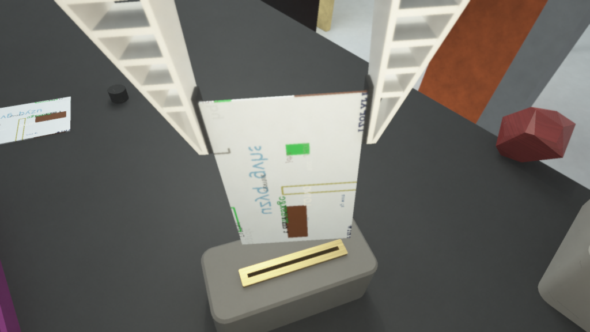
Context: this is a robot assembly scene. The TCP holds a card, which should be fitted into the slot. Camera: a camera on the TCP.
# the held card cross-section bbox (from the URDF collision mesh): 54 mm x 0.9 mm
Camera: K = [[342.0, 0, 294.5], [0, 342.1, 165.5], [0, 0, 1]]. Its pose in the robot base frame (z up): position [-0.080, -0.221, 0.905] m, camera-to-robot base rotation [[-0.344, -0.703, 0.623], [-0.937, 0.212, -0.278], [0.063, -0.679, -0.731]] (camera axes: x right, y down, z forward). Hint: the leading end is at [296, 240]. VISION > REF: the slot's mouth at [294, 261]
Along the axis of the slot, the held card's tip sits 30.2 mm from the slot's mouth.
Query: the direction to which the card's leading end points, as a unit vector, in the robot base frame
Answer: [-0.05, -0.10, -0.99]

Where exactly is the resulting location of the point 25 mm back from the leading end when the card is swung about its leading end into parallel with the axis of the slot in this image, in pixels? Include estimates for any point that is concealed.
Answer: [299, 211]

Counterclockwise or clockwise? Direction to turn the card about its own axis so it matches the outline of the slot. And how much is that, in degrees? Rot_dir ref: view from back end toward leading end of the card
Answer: 18° counterclockwise

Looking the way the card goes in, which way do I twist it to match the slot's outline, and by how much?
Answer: Counterclockwise, 18°

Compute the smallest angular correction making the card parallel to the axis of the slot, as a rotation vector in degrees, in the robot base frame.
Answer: [6, -3, 0]

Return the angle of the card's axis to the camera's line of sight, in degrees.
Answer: 32

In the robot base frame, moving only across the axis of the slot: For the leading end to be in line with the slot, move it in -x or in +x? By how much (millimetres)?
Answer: 3.7 mm +x

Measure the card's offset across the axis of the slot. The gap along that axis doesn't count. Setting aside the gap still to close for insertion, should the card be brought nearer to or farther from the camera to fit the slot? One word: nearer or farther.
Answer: farther

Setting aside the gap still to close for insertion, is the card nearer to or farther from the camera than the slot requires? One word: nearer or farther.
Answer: nearer

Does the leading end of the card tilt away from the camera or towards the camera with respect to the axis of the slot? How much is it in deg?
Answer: 0°

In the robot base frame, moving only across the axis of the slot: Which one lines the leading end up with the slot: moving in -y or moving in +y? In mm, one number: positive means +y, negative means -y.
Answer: -2.7

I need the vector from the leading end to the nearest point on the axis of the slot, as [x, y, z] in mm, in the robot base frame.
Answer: [3.7, -2.7, 0.0]

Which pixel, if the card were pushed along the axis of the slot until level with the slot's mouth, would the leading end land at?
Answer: [292, 268]

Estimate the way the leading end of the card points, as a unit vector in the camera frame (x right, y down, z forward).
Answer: [0.05, 0.69, 0.72]

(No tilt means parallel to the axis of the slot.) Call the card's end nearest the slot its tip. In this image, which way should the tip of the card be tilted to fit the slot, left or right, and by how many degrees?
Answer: Left, 7 degrees
